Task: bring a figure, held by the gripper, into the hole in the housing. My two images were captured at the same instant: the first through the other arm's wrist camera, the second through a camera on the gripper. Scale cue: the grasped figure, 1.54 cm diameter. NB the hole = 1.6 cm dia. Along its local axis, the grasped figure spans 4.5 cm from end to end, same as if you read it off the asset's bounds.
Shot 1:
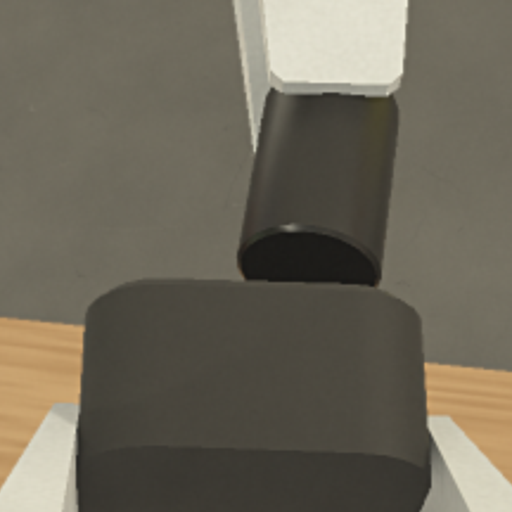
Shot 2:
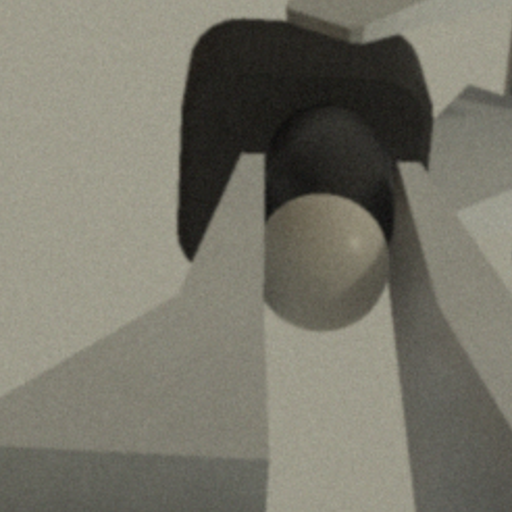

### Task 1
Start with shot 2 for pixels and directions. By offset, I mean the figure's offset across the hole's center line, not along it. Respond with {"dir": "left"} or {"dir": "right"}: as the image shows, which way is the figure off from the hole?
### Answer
{"dir": "right"}
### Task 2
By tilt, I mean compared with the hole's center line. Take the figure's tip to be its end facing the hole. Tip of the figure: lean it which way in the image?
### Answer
Left
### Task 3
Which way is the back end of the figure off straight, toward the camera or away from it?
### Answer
Toward the camera, by 9°.
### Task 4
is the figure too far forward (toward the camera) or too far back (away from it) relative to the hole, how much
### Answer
too far forward, 3 mm
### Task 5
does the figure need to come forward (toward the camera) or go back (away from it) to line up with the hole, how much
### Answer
back, 3 mm
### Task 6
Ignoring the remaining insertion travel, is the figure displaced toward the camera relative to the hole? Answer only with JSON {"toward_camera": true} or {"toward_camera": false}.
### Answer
{"toward_camera": true}
